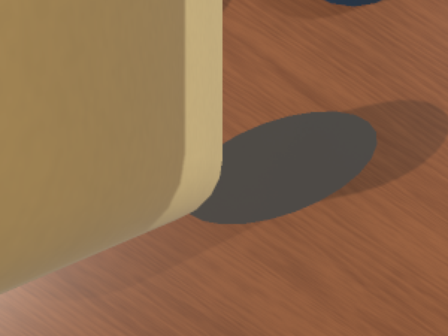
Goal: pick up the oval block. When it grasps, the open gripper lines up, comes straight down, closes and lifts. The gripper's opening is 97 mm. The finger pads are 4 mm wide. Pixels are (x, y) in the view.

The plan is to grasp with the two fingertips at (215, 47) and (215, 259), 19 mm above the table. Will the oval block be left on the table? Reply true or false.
false
